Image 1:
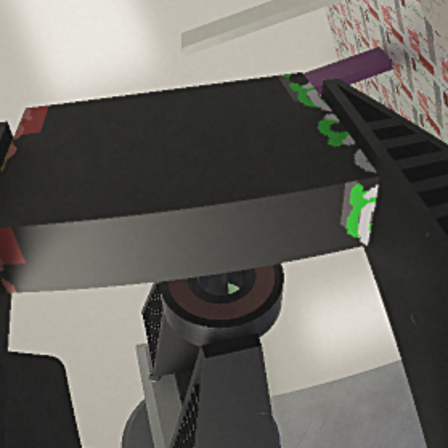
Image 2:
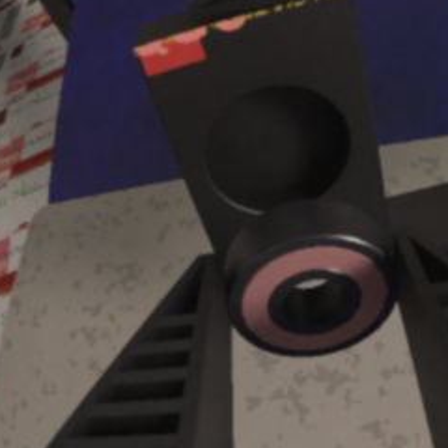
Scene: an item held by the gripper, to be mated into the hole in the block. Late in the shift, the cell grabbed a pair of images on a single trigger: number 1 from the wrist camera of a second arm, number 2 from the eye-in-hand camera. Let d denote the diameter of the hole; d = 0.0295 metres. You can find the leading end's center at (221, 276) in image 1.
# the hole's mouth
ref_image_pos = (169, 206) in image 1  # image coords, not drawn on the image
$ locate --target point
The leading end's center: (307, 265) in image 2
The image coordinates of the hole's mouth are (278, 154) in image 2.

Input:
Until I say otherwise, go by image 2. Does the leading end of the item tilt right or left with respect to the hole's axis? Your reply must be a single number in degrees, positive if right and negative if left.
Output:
3

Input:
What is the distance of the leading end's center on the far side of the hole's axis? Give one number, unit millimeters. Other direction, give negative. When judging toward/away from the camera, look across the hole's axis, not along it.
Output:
9

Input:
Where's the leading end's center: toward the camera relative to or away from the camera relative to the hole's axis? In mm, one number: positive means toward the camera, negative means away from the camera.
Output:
-9
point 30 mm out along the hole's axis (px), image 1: (183, 300)
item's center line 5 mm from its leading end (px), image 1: (222, 289)
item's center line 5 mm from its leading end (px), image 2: (311, 285)
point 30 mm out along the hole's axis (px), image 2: (305, 250)
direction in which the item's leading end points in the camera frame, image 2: [-0.15, -0.61, 0.78]
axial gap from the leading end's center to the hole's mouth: 24 mm
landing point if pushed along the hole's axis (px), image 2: (286, 191)
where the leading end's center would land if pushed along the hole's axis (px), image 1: (215, 198)
